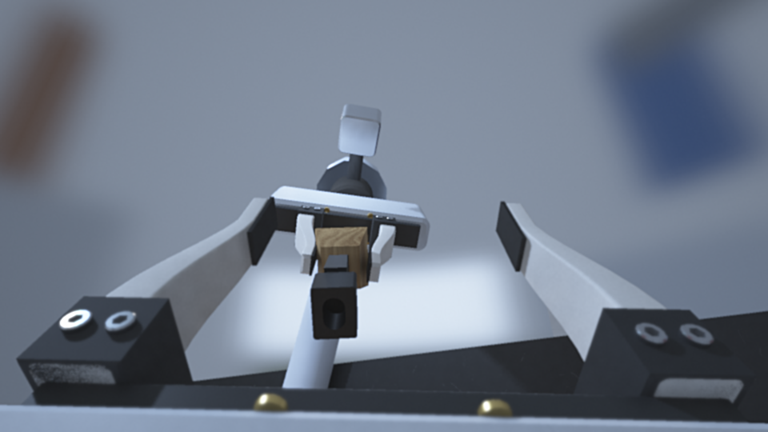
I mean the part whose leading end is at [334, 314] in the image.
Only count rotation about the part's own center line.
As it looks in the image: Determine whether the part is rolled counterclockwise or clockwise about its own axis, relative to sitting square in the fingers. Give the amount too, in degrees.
9.4° counterclockwise
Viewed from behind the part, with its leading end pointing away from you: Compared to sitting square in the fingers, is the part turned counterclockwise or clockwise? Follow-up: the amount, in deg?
9.4° clockwise
